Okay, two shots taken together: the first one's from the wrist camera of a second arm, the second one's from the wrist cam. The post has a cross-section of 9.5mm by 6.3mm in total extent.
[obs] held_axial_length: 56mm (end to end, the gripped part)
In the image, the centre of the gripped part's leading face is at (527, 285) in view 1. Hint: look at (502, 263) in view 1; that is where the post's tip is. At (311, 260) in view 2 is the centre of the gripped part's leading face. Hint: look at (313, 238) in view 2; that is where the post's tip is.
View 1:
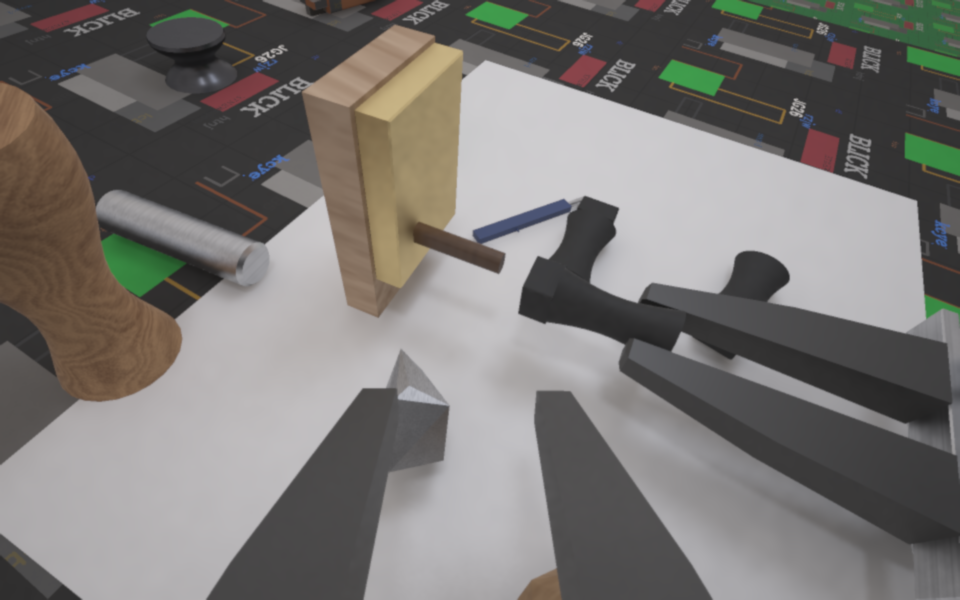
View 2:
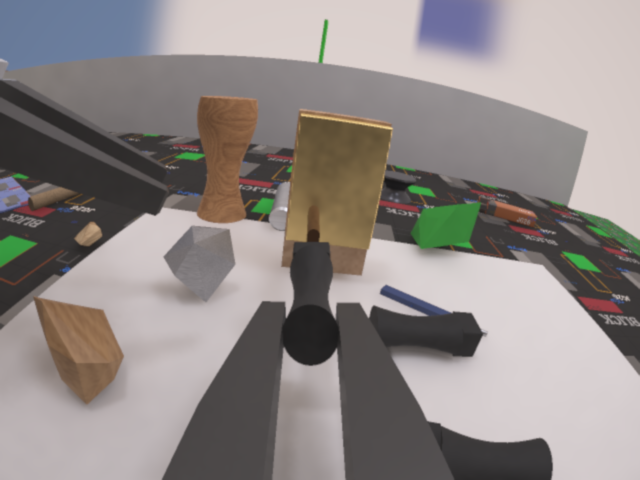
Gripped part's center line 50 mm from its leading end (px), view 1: (655, 333)
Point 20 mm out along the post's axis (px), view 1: (551, 282)
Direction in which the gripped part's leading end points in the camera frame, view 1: [-0.91, -0.35, 0.20]
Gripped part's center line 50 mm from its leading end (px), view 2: (310, 326)
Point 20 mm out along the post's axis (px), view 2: (313, 256)
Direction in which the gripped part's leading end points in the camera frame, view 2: [-0.01, -0.40, 0.91]
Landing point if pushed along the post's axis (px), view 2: (311, 250)
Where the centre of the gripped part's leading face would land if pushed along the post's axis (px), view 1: (500, 275)

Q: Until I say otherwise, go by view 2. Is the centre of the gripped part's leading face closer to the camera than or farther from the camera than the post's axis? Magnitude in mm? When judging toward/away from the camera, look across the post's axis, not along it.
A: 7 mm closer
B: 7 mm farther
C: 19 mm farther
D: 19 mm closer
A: B

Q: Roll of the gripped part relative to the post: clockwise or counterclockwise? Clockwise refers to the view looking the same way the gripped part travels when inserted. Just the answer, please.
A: Counterclockwise

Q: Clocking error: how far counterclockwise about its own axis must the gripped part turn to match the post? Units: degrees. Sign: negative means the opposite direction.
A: -7

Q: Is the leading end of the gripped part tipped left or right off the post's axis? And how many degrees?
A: 0 degrees

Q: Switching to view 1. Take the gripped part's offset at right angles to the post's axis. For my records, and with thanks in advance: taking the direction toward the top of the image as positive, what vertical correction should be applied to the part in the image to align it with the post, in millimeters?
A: +4 mm
